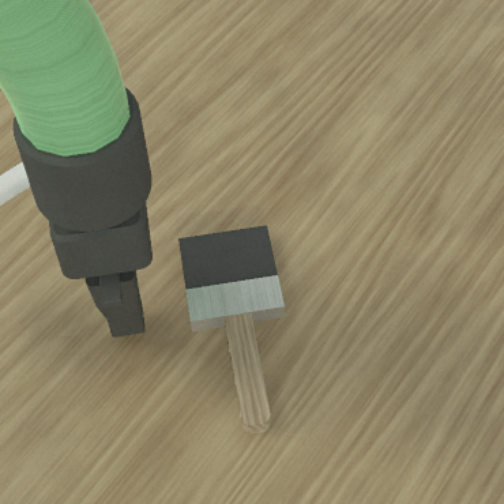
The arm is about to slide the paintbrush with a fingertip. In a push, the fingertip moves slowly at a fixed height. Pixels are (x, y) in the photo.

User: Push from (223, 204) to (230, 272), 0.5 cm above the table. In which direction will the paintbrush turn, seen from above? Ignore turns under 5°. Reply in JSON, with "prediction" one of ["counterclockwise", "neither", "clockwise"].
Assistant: {"prediction": "neither"}
